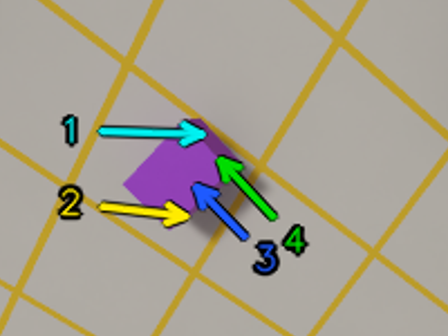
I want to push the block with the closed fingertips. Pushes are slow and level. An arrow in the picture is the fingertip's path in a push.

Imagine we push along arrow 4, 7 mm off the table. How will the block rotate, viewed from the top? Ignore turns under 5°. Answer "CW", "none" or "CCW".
CCW
